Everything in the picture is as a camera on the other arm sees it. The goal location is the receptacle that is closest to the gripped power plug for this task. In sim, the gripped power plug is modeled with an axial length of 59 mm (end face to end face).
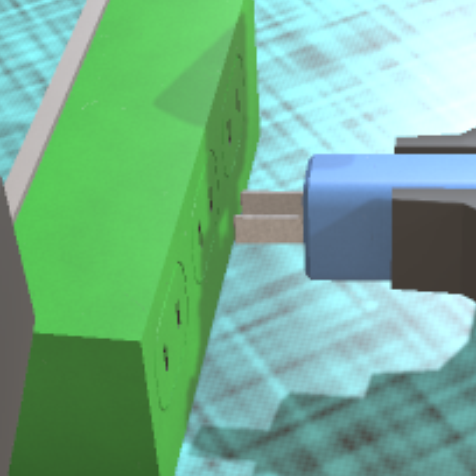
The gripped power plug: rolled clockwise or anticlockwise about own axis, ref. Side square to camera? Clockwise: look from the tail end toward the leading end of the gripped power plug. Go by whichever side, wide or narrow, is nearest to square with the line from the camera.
Anticlockwise
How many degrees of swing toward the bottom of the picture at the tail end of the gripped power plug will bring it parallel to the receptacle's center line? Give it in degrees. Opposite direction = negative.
3
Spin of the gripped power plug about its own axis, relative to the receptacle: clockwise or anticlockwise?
Clockwise
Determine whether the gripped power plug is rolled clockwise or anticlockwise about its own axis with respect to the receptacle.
Clockwise
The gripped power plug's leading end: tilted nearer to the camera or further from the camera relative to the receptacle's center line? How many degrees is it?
Nearer, 1°
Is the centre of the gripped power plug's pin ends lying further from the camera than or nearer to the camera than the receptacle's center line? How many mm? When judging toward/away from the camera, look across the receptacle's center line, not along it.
Hard to tell from this view: probably between 9.0 mm nearer and 4.0 mm further. A closer look or another angle would help.
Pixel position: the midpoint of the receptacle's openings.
[205, 216]
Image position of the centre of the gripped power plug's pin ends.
[237, 216]
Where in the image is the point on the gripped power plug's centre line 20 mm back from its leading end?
[326, 217]
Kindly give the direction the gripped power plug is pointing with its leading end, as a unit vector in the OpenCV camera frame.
[-0.99, -0.01, 0.12]
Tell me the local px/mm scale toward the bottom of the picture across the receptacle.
4.5
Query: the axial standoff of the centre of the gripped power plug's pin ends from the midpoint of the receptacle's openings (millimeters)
7.2 mm
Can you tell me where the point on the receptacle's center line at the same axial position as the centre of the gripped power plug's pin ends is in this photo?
[237, 219]
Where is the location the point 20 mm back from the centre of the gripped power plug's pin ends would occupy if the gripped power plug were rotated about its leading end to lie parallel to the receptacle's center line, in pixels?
[326, 222]
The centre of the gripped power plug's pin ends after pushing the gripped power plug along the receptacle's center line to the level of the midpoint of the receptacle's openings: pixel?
[206, 214]
